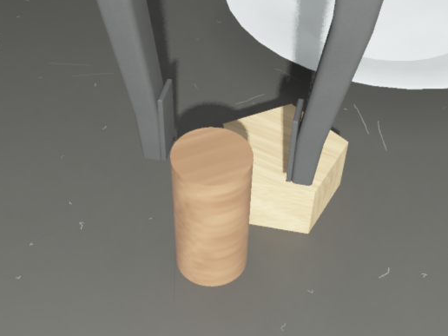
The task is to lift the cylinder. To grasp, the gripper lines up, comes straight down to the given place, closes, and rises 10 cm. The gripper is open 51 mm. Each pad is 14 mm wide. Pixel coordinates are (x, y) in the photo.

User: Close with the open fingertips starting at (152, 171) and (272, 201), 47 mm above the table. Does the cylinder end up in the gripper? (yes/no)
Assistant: yes
